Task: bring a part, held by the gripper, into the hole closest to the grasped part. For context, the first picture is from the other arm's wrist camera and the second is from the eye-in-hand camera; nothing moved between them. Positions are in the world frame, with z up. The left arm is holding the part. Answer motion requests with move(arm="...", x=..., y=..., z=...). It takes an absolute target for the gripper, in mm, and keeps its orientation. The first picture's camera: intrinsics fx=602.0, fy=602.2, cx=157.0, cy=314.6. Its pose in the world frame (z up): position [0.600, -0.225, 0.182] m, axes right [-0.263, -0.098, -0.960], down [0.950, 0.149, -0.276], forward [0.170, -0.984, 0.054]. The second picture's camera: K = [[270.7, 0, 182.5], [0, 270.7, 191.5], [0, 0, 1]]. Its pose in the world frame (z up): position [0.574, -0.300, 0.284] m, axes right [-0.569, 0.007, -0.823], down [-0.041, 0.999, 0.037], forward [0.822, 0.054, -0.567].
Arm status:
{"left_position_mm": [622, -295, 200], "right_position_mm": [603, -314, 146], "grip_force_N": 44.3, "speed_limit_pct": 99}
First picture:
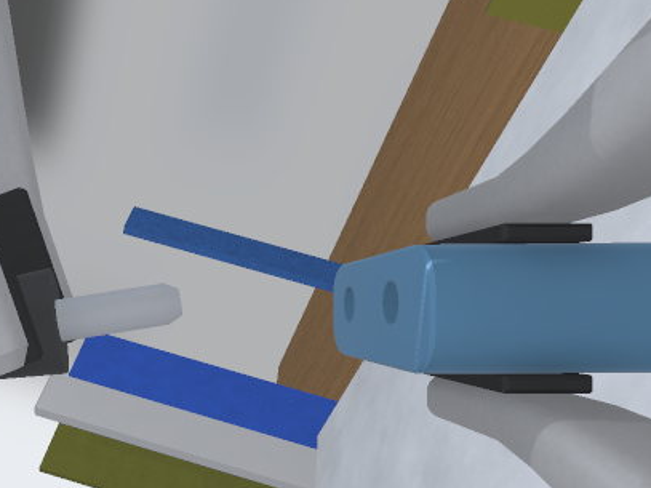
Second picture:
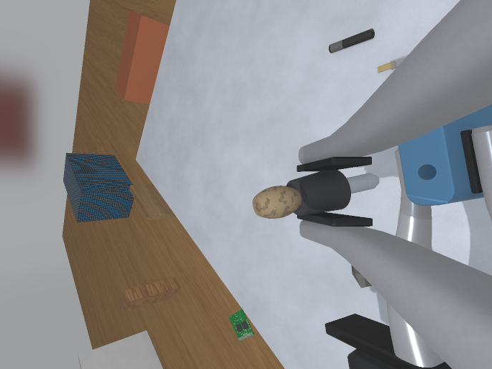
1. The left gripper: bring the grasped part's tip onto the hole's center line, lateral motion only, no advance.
move(arm="left", x=622, y=-296, z=200)
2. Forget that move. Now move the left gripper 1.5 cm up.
move(arm="left", x=622, y=-295, z=215)
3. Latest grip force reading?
44.3 N
